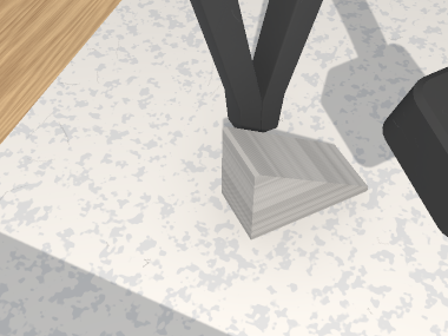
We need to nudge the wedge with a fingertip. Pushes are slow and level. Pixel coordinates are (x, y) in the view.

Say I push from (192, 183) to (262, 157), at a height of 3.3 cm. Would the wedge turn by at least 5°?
No.
